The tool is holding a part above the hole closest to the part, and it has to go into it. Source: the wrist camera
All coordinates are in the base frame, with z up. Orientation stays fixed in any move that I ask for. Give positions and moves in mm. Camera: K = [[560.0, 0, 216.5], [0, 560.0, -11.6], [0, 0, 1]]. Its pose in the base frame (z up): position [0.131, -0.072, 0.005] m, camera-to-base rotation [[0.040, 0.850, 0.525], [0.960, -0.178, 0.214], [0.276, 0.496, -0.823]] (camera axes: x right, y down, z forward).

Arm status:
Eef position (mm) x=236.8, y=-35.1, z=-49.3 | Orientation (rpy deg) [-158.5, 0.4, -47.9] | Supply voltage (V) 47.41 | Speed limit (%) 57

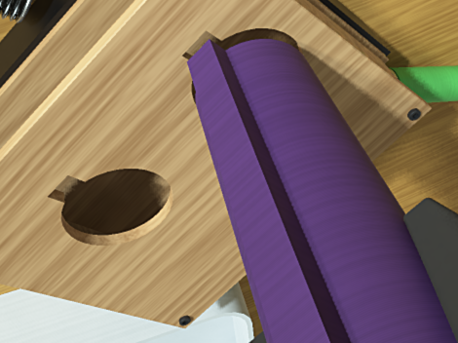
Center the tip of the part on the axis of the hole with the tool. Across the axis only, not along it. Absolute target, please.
x=237.9, y=-34.4, z=-49.3

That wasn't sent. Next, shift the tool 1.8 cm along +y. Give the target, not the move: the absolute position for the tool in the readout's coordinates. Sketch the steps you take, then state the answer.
Now at x=236.8, y=-35.1, z=-49.3
Move by x=0.0, y=18.0, z=0.0
x: 236.8 + 0.0 = 236.8
y: -35.1 + 18.0 = -17.1
z: -49.3 + 0.0 = -49.3
Answer: x=236.8, y=-17.1, z=-49.3

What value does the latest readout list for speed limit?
57%
